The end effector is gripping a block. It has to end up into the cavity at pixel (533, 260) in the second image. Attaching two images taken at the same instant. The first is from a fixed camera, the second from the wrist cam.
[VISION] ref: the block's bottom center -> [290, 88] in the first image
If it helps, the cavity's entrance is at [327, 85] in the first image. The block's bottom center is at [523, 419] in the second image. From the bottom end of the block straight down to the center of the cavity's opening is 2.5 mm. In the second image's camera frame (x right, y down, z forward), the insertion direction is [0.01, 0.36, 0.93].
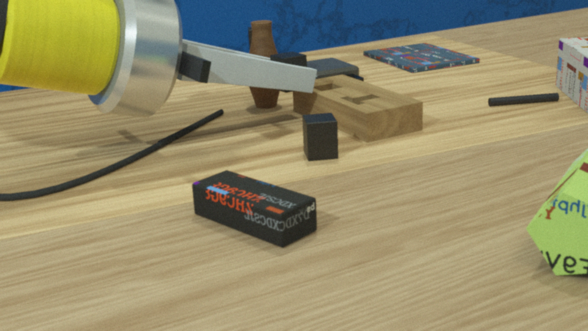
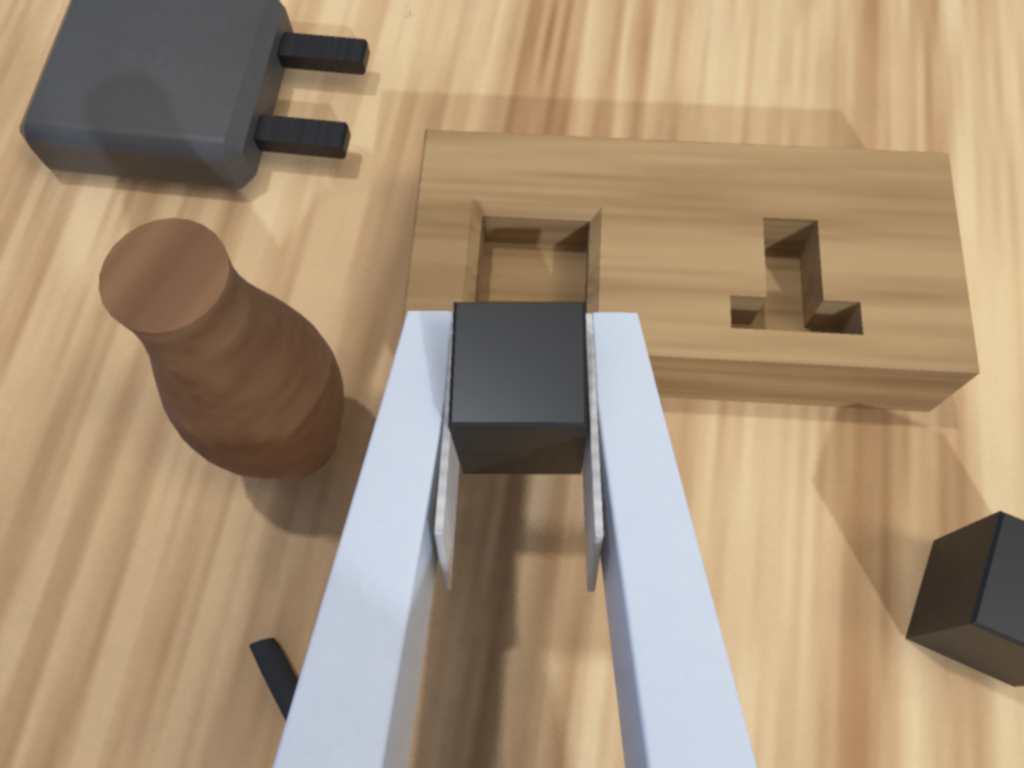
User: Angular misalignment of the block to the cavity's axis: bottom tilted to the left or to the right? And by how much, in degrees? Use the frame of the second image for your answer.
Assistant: right, 1°

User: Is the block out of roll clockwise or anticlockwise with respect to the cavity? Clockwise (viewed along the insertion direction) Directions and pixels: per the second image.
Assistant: anticlockwise

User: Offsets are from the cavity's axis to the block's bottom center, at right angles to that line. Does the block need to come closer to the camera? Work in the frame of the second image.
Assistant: No.

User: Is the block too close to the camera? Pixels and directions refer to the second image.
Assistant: Yes.
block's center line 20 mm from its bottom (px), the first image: [288, 60]
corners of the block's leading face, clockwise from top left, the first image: [273, 88], [294, 84], [307, 88], [285, 92]
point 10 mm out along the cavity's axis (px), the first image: [326, 71]
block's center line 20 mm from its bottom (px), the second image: [519, 373]
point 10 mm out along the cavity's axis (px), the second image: [533, 230]
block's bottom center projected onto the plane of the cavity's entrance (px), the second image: [523, 424]
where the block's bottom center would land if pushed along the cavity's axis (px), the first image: [290, 92]

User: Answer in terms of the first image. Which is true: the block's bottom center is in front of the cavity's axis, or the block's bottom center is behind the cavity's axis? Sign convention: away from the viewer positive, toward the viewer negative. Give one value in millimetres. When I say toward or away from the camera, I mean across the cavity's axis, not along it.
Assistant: -15
